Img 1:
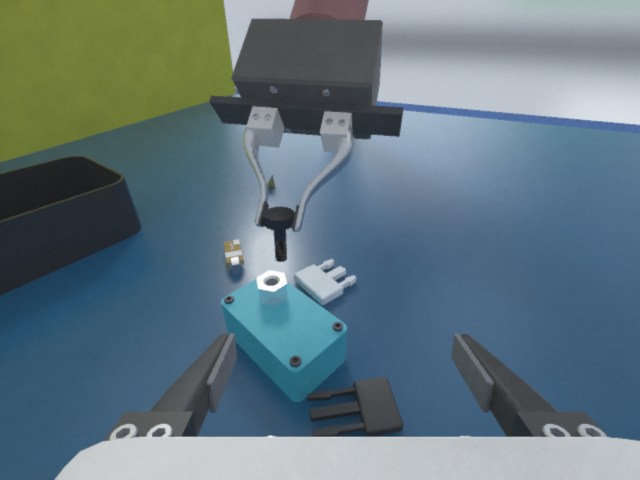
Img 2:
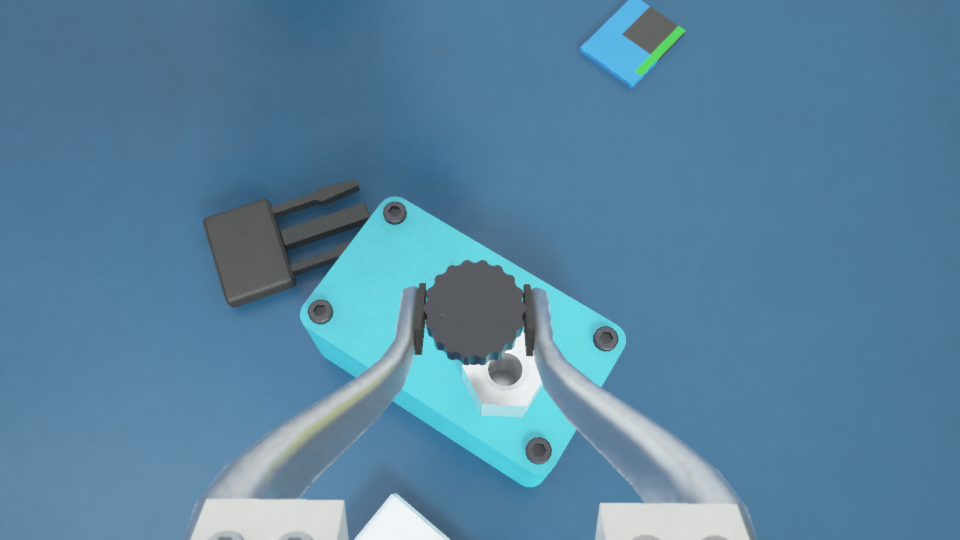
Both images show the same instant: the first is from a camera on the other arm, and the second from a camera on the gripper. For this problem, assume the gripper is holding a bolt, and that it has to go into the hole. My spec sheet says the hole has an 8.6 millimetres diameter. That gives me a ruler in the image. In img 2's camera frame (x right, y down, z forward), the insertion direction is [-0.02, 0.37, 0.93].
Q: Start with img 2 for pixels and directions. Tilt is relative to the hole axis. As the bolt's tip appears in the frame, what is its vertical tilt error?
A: Tip tilted up
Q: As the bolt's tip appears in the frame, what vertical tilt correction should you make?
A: Tip tilted down
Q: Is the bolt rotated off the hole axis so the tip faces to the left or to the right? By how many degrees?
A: 1° right
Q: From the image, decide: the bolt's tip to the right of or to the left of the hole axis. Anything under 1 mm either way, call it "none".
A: left
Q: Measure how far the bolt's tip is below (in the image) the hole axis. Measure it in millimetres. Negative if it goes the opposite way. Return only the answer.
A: +0.6
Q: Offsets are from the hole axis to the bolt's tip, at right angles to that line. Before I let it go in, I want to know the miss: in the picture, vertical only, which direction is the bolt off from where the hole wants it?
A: Down
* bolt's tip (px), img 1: [281, 258]
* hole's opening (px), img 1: [271, 280]
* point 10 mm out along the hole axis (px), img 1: [270, 269]
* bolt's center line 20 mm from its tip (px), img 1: [279, 232]
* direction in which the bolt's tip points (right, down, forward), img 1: [-0.02, 0.86, 0.51]
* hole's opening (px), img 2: [505, 367]
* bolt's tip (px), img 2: [474, 348]
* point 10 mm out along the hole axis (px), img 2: [507, 357]
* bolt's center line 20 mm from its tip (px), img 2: [474, 325]
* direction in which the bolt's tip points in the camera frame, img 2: [-0.01, 0.32, 0.95]
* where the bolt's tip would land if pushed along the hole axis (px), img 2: [473, 369]
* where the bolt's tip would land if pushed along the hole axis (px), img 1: [283, 281]
